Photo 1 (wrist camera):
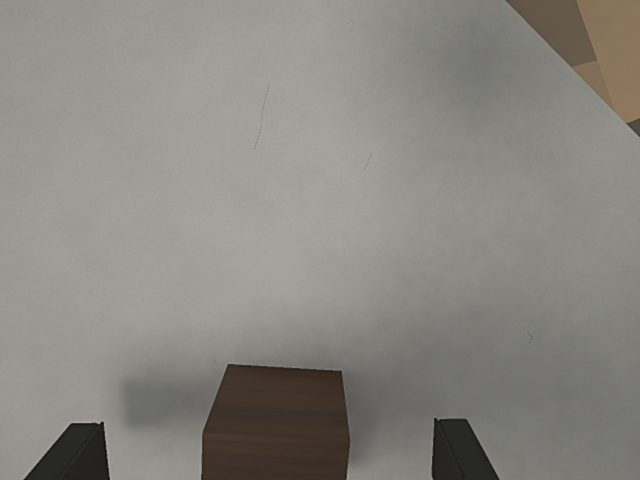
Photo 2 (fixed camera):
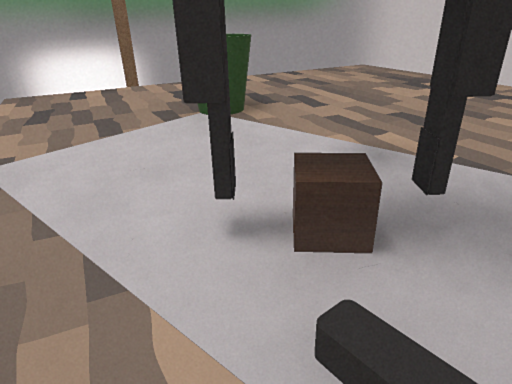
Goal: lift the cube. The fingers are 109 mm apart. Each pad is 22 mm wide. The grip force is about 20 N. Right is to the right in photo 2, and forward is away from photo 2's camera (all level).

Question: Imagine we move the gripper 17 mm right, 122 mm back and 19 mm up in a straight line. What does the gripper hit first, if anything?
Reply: Nothing
